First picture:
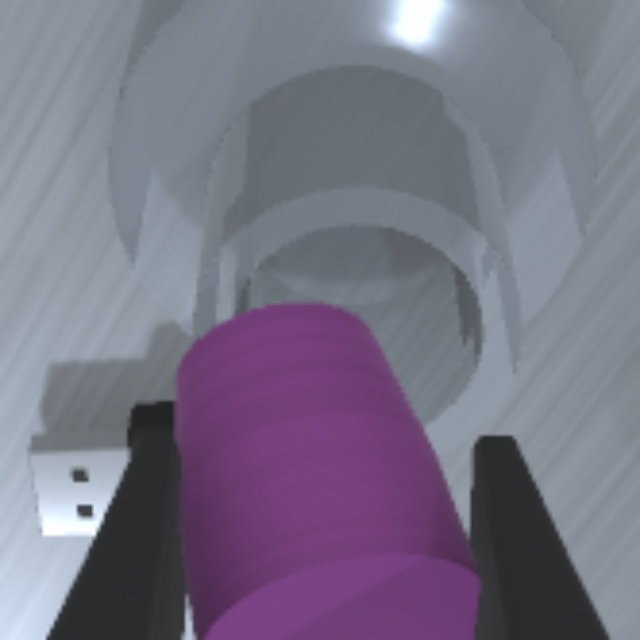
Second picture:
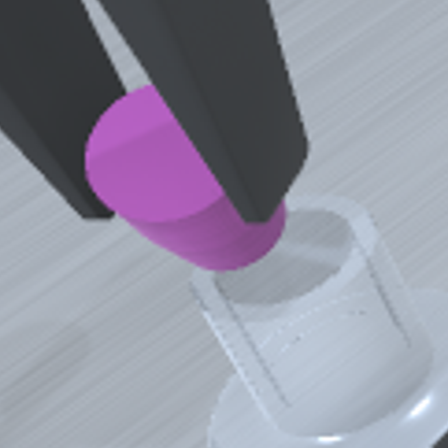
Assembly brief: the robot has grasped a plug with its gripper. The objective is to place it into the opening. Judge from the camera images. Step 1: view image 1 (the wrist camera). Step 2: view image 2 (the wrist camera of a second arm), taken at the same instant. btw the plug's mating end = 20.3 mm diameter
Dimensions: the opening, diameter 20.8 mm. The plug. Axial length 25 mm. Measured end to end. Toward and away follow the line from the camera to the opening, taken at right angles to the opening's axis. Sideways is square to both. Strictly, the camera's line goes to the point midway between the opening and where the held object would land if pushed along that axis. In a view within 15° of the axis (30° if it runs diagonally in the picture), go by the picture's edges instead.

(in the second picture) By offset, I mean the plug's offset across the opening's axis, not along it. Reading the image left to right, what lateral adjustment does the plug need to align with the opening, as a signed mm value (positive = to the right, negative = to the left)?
+4.2 mm

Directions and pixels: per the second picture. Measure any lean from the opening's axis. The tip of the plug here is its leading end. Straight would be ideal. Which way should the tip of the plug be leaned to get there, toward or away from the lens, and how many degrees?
Toward the lens, 25°

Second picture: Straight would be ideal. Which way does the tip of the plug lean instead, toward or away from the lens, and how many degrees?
Away from the lens, 25°

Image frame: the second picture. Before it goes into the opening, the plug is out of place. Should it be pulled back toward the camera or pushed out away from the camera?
Pulled back

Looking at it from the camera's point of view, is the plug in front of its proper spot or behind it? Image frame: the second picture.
behind

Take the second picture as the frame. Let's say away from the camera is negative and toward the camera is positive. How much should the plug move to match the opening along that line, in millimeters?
+5.1 mm
